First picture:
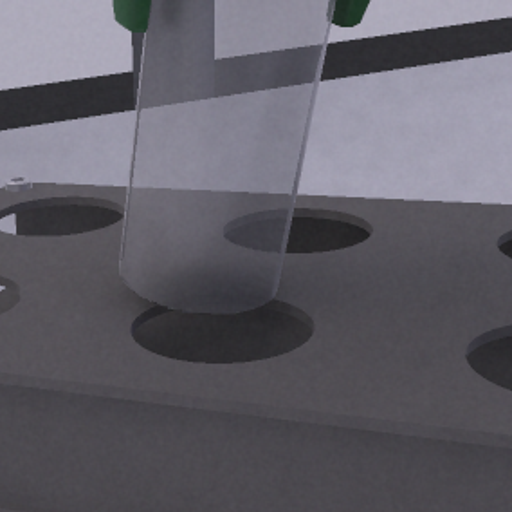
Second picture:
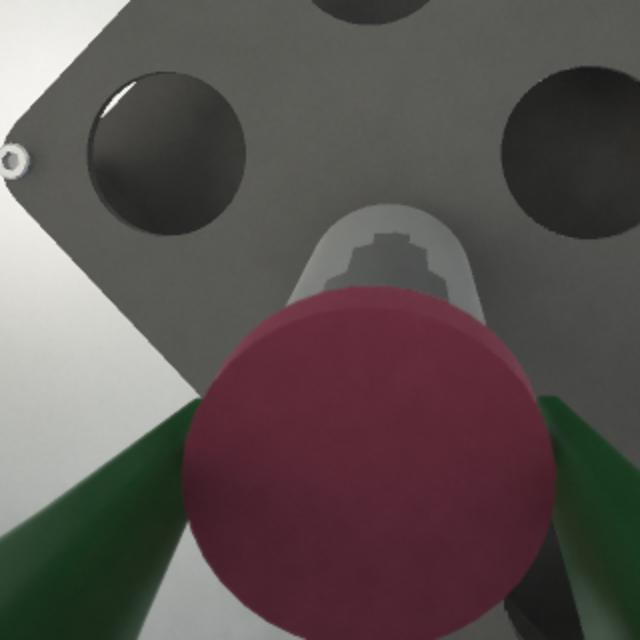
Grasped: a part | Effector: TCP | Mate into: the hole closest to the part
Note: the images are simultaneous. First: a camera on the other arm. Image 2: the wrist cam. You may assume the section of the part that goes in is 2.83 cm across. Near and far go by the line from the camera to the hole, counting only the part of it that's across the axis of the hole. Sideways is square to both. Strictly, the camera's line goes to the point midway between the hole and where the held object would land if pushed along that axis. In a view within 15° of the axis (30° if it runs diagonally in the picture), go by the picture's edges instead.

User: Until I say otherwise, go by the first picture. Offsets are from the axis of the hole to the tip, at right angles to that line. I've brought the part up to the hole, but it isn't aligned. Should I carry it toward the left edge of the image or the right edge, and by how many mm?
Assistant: The right edge, 4.1 mm

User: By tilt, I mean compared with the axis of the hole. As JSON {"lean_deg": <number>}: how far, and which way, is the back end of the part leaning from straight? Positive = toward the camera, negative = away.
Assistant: {"lean_deg": 5}

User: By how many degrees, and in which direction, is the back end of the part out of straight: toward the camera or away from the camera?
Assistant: 5°, toward the camera

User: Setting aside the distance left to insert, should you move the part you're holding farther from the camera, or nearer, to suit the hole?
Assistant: Nearer

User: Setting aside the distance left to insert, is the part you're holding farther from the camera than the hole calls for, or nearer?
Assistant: Farther

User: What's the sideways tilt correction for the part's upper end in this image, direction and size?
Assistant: Left, 9°

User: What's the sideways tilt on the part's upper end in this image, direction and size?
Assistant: Right, 9°
